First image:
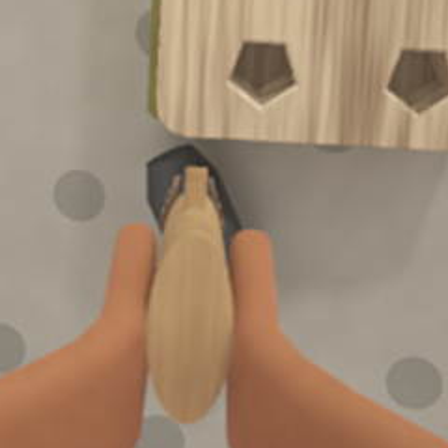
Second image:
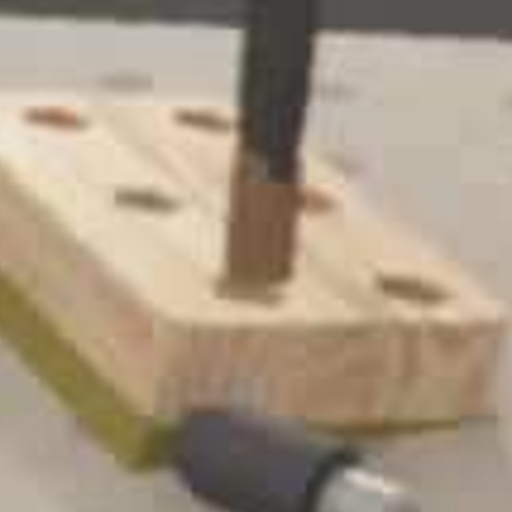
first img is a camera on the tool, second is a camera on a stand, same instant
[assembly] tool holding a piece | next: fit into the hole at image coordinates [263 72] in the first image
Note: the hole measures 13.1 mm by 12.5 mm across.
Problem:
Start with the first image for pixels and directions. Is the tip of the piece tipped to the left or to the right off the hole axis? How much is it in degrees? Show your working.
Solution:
Tip at (192, 203)
50 mm back along its center line: (191, 253)
If it were straight, that would be at (186, 321)
The difference has a component of 4.5 px to the right
At about 7.54 px/mm, that's 4.5 / 7.54 = 0.6 mm
Its back end leans asin(0.6 / 50) = 1° that way, so its tip points to the left
Answer: 1° left

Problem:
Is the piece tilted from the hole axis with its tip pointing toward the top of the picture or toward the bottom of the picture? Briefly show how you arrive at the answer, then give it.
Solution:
Tip at (192, 203)
50 mm back along its center line: (191, 253)
If it were straight, that would be at (186, 321)
The difference has a component of 65.9 px toward the top of the picture
At about 7.27 px/mm, that's 65.9 / 7.27 = 9.1 mm
Its back end leans asin(9.1 / 50) = 10° that way, so its tip points toward the bottom of the picture
Answer: Down

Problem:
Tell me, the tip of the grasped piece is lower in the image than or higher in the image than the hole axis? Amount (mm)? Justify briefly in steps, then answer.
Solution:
Tip at (192, 203), hole at (263, 72)
Gap along the axis ≈ 10.7 mm
Pushed straight in, it lands at (193, 186)
Its miss has a component of 114.7 px toward the bottom of the picture
Scale that way ≈ 5.06 px/mm
Offset = 114.7 / 5.06 = 22.7 mm
Answer: 22.7 mm lower
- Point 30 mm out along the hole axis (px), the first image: (273, 105)
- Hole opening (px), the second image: (249, 290)
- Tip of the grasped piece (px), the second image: (254, 281)
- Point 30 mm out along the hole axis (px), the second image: (283, 105)
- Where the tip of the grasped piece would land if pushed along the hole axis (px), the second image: (241, 348)

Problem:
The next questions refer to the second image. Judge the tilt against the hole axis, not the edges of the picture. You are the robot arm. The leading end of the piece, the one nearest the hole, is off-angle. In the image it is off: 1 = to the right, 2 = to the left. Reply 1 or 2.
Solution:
1

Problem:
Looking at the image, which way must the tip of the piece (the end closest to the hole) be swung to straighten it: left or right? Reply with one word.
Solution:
left
